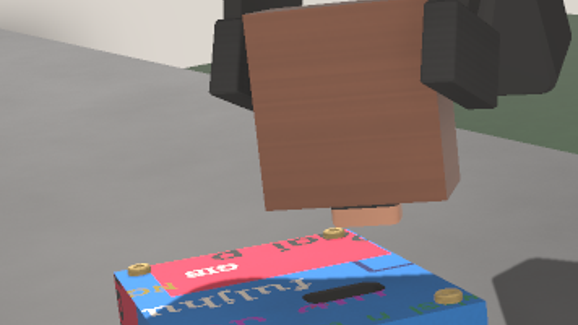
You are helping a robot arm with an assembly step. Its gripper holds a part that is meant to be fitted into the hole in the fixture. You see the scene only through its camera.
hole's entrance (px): (343, 292)
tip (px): (368, 222)
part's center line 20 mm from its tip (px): (358, 132)
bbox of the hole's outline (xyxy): [301, 280, 386, 304]
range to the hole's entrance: 24.7 cm
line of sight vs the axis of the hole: 74°
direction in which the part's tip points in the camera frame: [0.11, 0.98, 0.14]

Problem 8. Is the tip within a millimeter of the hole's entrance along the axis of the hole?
no
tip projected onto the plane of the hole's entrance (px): (373, 275)
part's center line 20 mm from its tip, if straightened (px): (358, 132)

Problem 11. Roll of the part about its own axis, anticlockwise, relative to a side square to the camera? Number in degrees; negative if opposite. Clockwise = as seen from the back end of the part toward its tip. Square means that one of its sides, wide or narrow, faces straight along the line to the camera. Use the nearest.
-13

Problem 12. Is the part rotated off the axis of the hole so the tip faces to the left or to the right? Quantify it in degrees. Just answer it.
0°

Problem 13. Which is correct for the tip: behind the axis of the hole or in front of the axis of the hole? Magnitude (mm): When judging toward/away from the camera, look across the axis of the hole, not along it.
behind, 10.6 mm

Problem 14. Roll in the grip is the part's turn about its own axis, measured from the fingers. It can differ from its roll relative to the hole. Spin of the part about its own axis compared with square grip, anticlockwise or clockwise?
anticlockwise

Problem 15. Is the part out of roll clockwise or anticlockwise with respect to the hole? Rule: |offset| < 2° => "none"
clockwise
